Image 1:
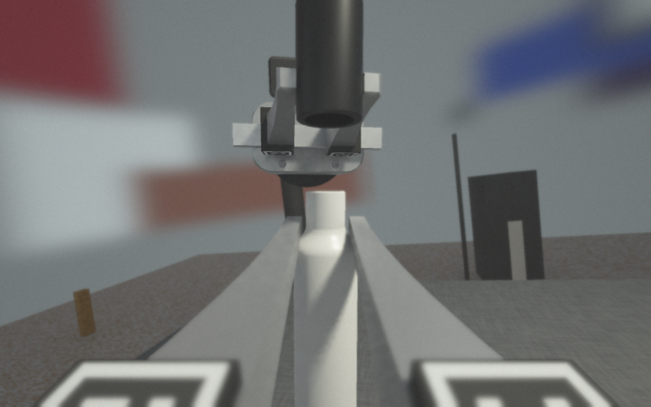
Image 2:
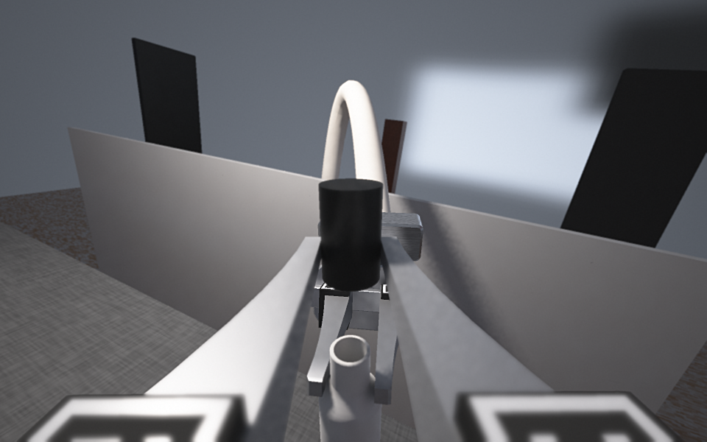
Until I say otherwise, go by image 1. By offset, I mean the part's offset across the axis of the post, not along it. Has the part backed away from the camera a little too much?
No
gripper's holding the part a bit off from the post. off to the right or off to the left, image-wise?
to the right
